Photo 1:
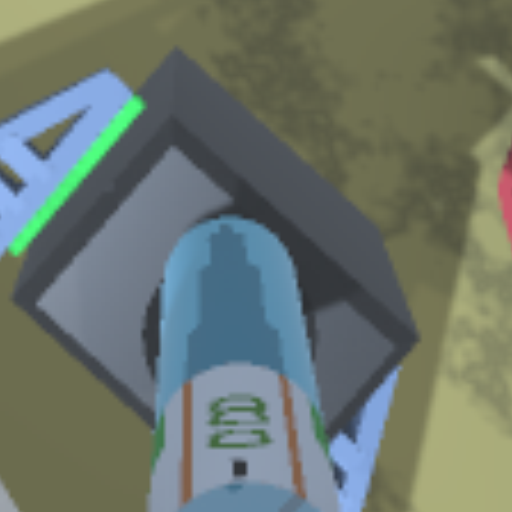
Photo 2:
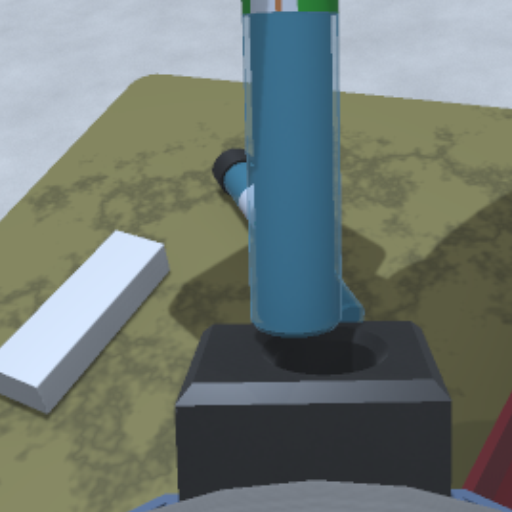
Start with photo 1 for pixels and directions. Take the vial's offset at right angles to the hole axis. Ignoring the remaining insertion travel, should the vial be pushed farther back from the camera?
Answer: Yes.
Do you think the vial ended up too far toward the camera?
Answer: Yes
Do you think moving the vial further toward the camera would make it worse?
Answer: Yes
